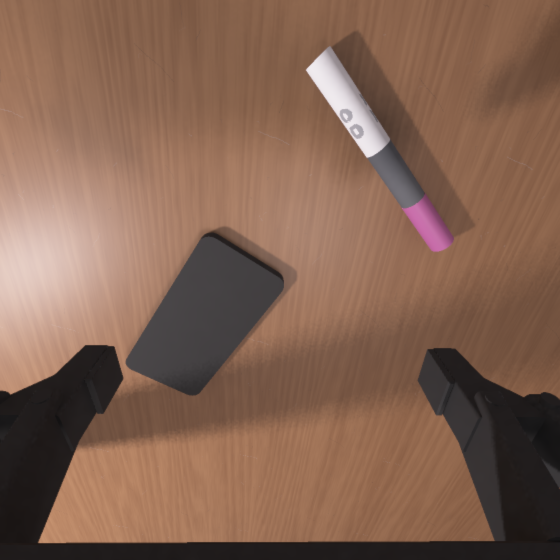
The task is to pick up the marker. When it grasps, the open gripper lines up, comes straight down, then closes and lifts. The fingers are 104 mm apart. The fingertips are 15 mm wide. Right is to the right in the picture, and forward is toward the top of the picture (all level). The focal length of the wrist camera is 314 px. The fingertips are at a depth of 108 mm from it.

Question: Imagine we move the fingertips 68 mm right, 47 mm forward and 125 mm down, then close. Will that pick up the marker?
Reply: Yes.

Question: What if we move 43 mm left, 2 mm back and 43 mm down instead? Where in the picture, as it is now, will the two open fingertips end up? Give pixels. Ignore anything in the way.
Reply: [68, 301] and [293, 304]

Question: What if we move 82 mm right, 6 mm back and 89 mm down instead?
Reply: [322, 265] and [492, 267]

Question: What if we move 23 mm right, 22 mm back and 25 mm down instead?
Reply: [208, 360] and [439, 362]

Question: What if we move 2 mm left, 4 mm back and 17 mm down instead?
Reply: [137, 339] and [398, 342]

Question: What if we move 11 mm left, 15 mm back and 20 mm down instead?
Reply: [123, 356] and [369, 358]

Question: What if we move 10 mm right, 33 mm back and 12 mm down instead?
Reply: [174, 401] and [416, 402]
